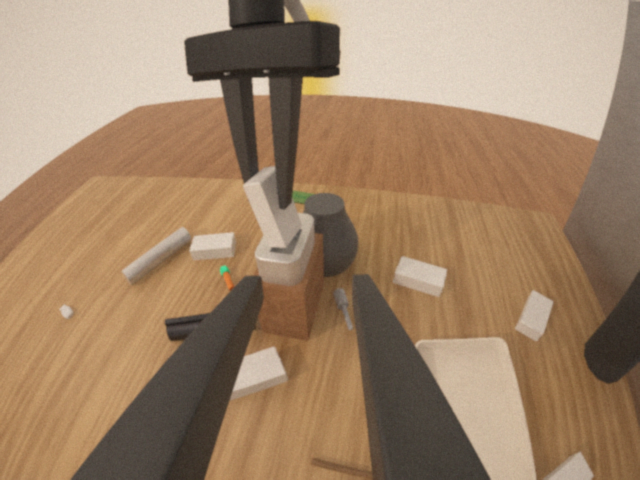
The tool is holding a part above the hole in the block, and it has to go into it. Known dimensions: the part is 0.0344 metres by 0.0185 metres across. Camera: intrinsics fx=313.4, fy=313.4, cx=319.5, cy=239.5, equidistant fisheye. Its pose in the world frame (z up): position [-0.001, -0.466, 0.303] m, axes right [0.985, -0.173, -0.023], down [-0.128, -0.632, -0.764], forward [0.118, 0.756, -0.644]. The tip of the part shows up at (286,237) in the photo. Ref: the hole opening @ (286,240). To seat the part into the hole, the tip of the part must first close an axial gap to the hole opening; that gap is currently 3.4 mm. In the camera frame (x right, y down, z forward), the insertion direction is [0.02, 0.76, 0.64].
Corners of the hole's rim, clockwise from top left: (281,227), (302,229), (292,254), (269,251)
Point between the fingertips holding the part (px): (270,204)
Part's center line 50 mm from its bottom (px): (267,189)
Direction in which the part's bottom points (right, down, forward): [0.27, 0.81, 0.52]
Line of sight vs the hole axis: 50.3°
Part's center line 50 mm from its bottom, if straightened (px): (281,191)
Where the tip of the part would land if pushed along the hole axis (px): (286,239)
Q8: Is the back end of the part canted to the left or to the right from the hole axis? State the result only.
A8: Left
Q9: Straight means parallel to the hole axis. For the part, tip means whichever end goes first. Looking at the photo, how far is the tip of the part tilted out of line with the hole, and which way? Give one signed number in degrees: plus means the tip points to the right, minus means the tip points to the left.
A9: 13.2°
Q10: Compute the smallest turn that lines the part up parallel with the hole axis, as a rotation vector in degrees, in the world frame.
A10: [9, 13, 0]
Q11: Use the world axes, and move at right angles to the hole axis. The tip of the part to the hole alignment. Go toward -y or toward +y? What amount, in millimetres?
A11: 0 mm
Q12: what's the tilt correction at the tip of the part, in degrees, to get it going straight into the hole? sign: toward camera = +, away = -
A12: -9.3°
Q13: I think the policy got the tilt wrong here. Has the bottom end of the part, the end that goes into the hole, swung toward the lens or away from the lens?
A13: toward
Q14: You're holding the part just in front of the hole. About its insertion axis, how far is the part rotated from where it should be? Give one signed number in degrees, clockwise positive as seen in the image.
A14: +10.5°
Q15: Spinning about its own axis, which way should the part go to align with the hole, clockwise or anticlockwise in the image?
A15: It should go anticlockwise.
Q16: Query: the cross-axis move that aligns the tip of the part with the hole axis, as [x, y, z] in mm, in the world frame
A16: [-0.2, -0.5, 0.0]
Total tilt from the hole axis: 16.1°
